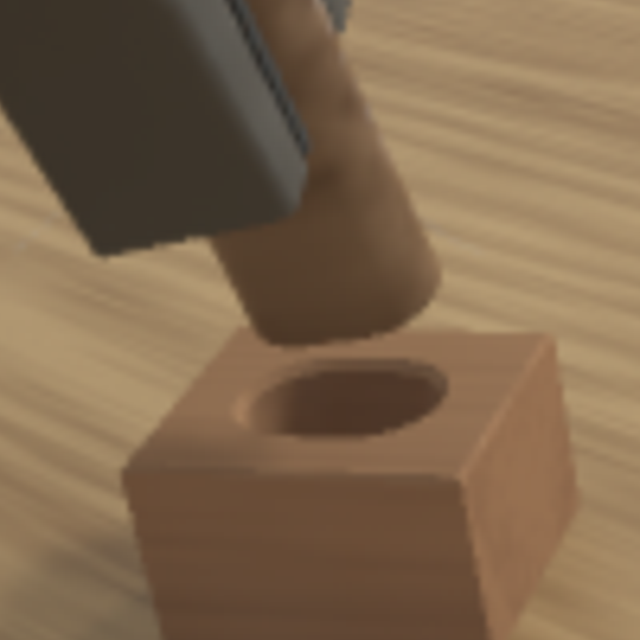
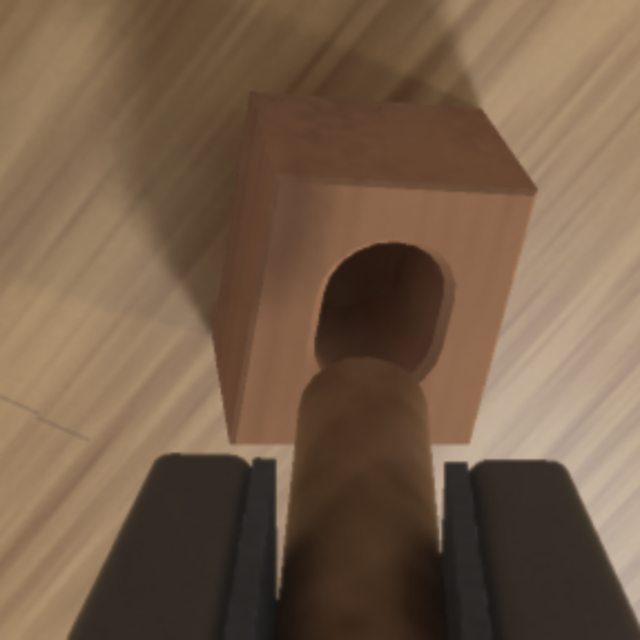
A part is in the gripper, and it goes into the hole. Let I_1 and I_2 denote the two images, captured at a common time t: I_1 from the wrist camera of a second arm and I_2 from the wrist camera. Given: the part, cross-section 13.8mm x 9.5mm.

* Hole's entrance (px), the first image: [340, 396]
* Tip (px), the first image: [349, 302]
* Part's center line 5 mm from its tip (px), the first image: [322, 245]
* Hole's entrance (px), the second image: [381, 323]
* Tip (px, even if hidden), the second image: [360, 437]
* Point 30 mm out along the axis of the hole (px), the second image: [499, 634]
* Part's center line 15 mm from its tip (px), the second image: [358, 575]
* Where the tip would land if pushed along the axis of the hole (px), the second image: [336, 359]
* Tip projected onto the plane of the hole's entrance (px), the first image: [373, 419]

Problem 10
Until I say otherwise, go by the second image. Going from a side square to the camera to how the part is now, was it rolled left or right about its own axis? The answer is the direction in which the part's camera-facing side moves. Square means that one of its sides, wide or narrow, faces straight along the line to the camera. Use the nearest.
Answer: Right

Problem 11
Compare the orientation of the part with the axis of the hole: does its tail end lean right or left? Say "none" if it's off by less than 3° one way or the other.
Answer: Left

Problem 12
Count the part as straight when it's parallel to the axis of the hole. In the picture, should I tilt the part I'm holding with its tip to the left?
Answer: Yes

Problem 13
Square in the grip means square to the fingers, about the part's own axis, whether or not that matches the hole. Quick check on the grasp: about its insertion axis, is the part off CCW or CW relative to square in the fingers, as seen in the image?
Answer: CW

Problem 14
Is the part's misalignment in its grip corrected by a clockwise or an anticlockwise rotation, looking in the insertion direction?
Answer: Anticlockwise

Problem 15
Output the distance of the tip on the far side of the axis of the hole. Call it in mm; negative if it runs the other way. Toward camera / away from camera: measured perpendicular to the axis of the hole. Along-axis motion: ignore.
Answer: 1.9

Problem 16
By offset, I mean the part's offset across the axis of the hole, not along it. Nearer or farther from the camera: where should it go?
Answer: nearer

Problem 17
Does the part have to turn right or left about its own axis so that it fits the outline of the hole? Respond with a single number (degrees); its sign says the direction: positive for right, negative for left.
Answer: 4

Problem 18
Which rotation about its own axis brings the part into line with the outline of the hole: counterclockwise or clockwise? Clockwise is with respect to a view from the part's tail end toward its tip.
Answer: Clockwise

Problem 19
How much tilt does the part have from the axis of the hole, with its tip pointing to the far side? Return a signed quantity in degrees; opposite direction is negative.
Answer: 12

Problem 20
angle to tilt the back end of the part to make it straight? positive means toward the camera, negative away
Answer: -12°

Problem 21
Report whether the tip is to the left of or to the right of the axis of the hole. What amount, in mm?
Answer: Left, 4.3 mm

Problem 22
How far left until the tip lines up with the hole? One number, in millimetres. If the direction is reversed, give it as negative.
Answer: -4.3

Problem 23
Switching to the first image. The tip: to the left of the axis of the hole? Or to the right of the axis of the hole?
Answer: Right

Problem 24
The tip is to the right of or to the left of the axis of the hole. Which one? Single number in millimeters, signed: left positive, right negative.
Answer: -1.9
